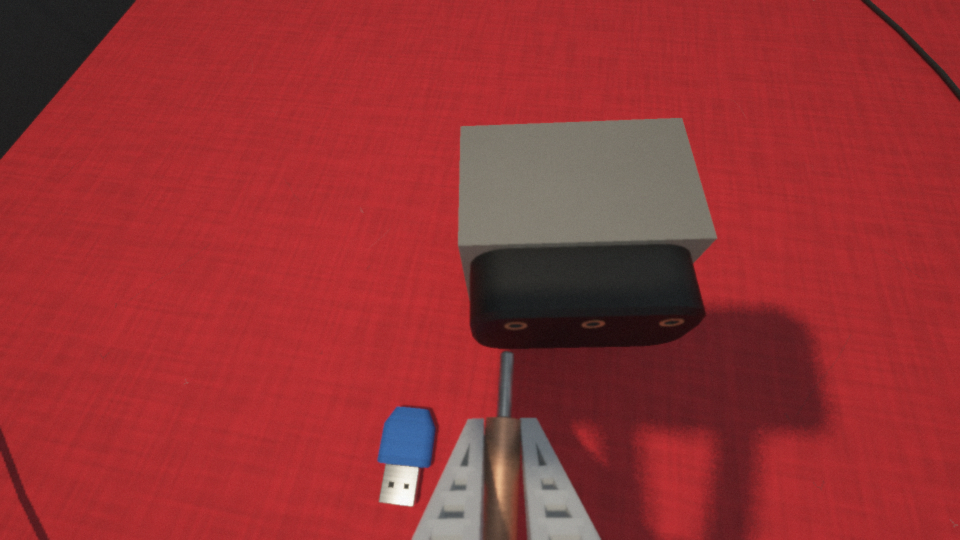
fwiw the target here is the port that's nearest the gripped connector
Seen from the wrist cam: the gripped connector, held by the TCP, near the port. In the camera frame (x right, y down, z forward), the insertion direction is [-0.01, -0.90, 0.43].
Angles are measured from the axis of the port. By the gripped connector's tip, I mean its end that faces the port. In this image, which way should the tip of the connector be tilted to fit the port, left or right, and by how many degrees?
Left, 5.0 degrees
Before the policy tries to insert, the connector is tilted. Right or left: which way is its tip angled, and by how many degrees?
Right, 5.0 degrees
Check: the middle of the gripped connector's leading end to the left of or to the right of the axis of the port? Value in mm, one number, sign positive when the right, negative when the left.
-2.7
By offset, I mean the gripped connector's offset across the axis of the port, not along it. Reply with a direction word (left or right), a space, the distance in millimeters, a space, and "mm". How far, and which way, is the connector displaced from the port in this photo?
left 2.7 mm
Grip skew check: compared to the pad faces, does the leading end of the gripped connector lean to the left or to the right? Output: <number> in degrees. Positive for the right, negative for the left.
5.0
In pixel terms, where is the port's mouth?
[515, 325]
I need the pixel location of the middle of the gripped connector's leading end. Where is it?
[507, 352]
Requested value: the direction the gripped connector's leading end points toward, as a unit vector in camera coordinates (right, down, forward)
[0.08, -0.91, 0.41]
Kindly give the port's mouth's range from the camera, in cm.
12.1 cm
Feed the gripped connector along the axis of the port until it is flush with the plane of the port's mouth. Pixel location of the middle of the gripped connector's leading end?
[506, 326]
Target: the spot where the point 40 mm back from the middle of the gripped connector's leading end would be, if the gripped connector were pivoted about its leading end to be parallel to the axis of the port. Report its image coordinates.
[512, 514]
